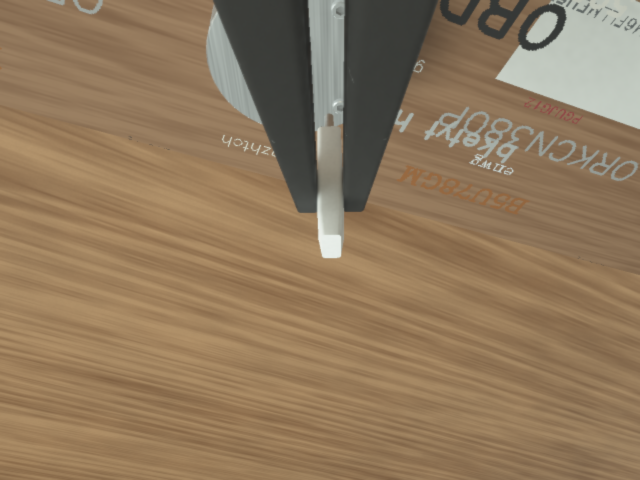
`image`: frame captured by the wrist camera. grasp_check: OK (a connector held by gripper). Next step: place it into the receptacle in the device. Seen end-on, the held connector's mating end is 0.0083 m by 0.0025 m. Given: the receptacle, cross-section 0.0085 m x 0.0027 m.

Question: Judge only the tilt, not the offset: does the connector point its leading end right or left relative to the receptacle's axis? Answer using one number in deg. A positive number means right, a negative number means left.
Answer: 0

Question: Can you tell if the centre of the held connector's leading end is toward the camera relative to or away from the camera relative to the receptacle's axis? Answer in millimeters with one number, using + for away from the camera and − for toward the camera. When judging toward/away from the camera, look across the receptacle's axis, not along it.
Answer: -1

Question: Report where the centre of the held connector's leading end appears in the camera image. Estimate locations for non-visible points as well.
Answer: (329, 124)

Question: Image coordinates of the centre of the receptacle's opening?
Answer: (306, 51)

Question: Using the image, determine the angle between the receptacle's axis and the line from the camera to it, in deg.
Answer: 33°

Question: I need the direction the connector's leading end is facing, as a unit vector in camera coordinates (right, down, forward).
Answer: [0.00, -0.77, 0.64]

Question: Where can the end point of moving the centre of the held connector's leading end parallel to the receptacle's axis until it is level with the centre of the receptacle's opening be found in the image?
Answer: (327, 48)

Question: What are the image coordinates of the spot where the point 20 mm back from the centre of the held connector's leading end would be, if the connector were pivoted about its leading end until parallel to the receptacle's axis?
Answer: (330, 176)
